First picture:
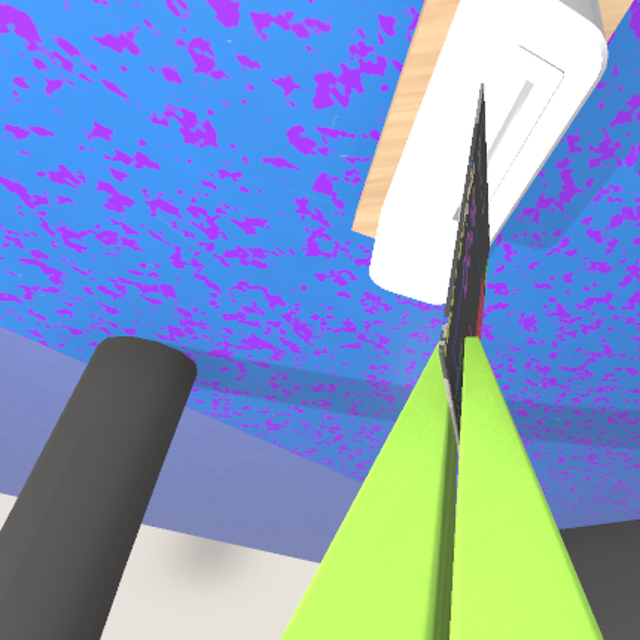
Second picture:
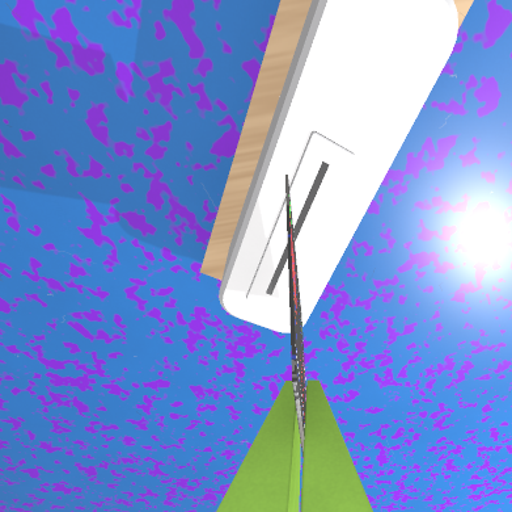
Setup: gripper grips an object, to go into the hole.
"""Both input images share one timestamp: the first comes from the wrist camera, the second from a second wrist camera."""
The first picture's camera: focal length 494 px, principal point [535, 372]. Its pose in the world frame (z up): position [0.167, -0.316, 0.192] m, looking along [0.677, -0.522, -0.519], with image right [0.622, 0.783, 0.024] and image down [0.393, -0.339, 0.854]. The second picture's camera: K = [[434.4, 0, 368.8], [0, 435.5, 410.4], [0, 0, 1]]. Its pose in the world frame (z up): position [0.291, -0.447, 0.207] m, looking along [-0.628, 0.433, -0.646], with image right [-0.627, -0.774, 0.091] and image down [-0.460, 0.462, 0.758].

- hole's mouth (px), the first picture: [487, 160]
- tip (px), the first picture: [486, 175]
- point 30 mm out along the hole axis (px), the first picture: [484, 226]
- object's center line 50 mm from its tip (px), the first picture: [471, 298]
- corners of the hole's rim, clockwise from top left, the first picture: [526, 79], [534, 84], [457, 221], [451, 219]
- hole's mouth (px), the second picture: [294, 235]
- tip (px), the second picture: [294, 254]
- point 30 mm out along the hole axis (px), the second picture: [292, 282]
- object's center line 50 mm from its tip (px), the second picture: [299, 352]
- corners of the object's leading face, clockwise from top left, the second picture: [285, 179], [288, 179], [301, 311], [299, 311]
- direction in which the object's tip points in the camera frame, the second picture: [-0.13, -0.78, 0.61]
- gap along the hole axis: 9.6 mm
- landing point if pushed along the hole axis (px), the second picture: [295, 240]
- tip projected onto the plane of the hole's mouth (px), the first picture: [486, 155]
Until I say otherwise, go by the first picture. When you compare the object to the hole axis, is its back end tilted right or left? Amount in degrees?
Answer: left, 2.7°
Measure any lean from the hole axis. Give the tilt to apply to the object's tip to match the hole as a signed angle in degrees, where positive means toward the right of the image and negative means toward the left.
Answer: -2.7°
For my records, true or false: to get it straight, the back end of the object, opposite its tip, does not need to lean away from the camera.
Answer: False
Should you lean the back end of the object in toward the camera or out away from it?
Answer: away
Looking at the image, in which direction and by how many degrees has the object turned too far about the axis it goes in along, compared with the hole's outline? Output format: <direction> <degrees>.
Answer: counterclockwise 26.9
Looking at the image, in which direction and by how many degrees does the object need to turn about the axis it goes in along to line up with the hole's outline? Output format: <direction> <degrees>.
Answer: clockwise 26.9
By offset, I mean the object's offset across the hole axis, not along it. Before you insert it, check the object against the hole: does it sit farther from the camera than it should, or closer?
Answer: Closer
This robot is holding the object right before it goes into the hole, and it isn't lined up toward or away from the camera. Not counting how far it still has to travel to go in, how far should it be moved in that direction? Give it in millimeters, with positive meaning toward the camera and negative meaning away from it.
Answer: -1.7 mm
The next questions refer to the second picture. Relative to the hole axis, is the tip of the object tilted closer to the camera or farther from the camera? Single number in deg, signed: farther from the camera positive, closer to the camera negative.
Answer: -2.0
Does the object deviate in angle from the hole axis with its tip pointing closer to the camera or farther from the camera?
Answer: closer
